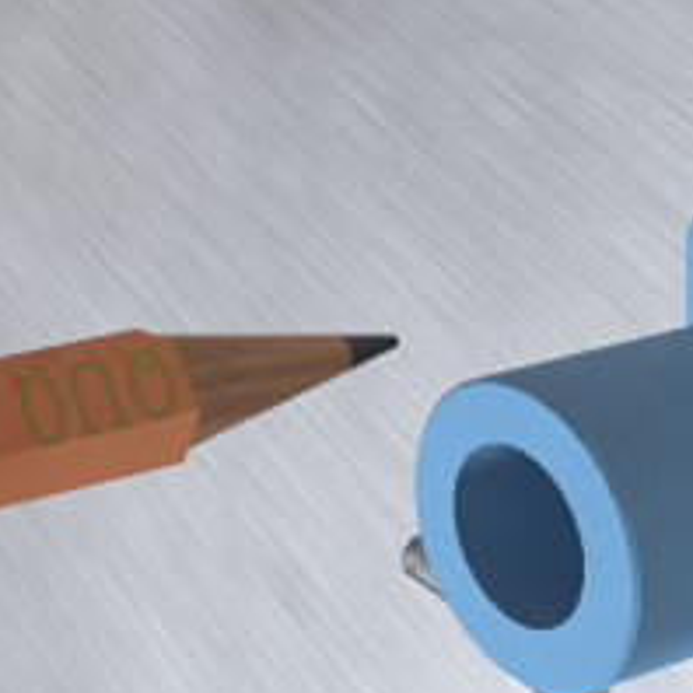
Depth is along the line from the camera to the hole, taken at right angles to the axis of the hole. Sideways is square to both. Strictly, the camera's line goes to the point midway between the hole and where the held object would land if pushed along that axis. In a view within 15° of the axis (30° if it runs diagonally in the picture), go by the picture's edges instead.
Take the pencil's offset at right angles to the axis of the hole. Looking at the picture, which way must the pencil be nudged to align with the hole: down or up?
Down
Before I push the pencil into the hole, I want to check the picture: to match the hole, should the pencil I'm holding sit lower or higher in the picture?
lower
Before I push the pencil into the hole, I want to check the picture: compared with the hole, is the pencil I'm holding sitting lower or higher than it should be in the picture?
higher
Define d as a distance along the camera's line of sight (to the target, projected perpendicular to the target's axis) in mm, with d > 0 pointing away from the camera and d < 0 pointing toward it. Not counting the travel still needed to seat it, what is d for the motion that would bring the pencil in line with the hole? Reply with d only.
-2.8
